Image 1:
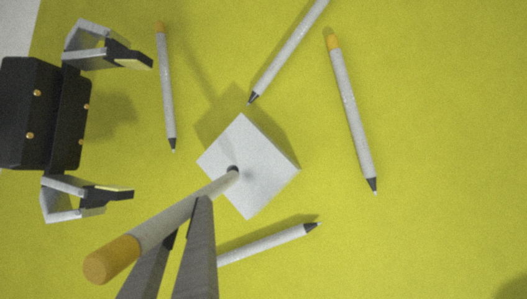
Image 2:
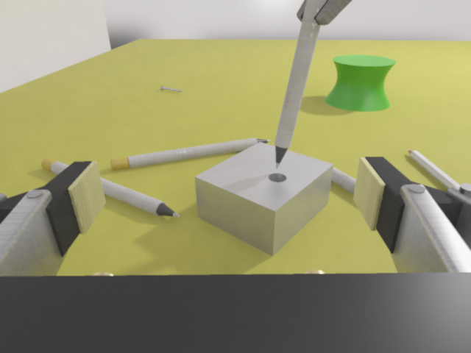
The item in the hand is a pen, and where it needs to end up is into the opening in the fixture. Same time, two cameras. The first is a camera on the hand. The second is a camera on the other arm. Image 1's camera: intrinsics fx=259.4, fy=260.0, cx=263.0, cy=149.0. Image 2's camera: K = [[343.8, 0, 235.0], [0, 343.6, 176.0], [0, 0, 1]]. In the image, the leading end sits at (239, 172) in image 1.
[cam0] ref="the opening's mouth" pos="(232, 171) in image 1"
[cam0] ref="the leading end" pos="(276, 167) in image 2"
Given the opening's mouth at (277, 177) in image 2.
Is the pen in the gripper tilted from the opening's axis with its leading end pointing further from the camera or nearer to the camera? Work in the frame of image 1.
Further
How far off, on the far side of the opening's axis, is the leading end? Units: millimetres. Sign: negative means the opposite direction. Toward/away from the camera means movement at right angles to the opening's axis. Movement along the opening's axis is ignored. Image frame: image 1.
-7
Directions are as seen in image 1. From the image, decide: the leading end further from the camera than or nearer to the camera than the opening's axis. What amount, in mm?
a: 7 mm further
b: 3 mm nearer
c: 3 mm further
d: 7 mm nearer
d
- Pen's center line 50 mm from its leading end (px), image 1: (217, 187)
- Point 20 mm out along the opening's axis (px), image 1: (223, 171)
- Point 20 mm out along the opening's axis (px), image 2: (279, 148)
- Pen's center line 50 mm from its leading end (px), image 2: (295, 89)
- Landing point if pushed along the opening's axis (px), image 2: (276, 172)
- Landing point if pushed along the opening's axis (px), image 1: (240, 172)
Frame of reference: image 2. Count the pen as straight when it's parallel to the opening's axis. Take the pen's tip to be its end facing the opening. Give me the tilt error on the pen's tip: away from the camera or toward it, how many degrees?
Toward the camera, 6°
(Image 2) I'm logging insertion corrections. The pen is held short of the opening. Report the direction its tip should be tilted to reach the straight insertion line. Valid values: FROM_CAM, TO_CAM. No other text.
FROM_CAM
